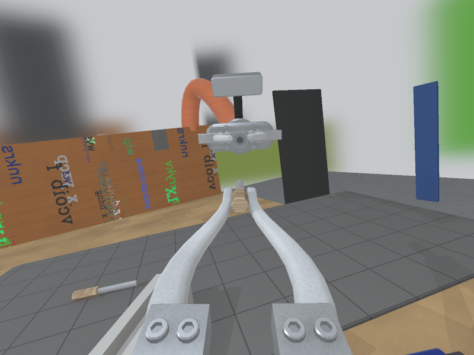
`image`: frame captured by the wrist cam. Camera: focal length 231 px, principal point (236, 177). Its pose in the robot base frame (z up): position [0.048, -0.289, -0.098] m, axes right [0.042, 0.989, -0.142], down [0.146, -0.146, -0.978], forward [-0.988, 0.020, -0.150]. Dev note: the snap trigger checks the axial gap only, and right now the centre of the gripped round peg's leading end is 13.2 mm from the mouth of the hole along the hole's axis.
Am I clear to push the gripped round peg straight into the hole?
No. Shift the gripped round peg 31 mm up in the image. Then guide it straight in.
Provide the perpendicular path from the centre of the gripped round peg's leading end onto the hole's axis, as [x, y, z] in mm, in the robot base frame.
[1.2, 4.5, 31.1]
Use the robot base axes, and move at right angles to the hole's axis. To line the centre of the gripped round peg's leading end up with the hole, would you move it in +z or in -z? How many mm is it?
+z, 31 mm
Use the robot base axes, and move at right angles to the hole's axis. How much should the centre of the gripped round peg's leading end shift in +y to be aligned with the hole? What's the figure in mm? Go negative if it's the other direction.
+4
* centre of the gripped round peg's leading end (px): (239, 182)
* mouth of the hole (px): (240, 140)
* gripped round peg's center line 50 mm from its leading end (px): (240, 201)
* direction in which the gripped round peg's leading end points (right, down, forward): [0.01, -0.18, 0.98]
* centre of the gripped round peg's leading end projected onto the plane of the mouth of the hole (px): (239, 179)
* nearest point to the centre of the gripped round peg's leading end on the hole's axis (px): (240, 140)
